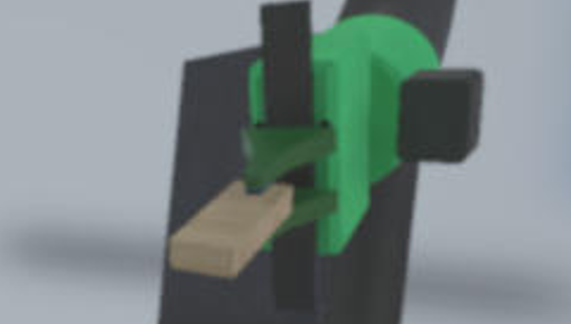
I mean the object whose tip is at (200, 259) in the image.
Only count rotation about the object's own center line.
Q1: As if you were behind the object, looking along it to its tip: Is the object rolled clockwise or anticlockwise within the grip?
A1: anticlockwise
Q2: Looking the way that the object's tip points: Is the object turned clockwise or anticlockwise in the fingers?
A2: anticlockwise
